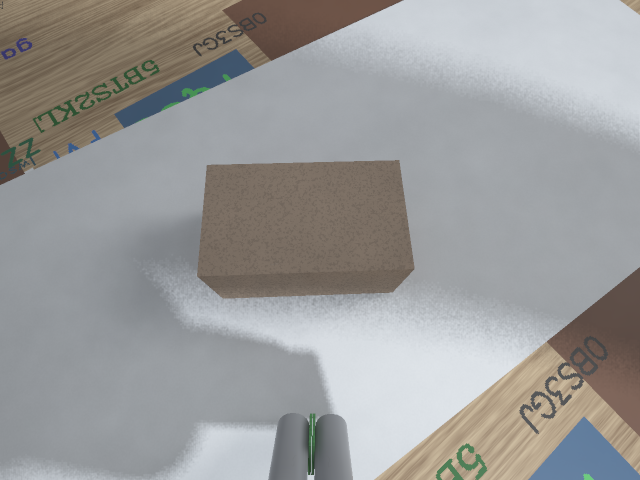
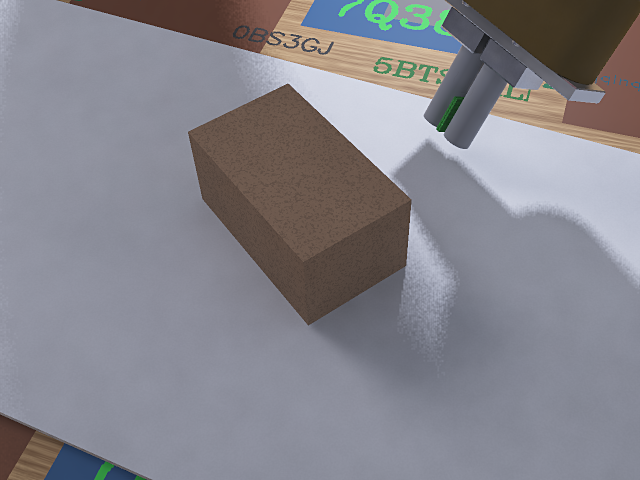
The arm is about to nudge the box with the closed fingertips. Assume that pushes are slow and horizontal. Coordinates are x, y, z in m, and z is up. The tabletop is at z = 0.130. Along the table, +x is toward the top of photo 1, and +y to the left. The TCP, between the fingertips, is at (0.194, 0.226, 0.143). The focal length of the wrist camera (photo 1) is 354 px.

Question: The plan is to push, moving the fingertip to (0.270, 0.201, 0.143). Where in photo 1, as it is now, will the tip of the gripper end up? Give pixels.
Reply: (363, 255)

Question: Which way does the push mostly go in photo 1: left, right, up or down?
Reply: up

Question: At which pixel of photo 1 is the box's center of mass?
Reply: (306, 233)

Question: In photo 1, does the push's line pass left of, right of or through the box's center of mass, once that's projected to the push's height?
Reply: Right of it

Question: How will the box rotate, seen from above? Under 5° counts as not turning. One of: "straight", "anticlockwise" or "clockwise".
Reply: anticlockwise
